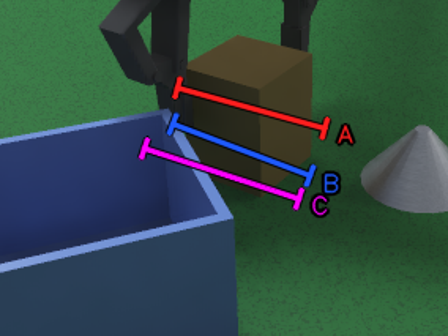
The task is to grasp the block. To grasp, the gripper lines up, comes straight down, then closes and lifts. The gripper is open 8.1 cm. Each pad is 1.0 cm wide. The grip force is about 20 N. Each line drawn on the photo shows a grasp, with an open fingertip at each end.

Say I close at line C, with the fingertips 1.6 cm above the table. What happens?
The fingers miss it, and close on air.
